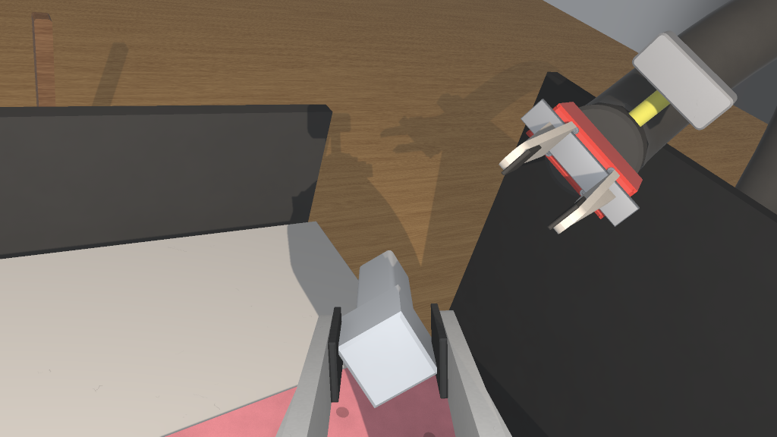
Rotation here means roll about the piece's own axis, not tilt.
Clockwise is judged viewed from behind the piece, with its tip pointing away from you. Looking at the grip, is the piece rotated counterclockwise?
yes
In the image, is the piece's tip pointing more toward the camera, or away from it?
away
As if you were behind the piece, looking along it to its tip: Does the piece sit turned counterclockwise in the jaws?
yes
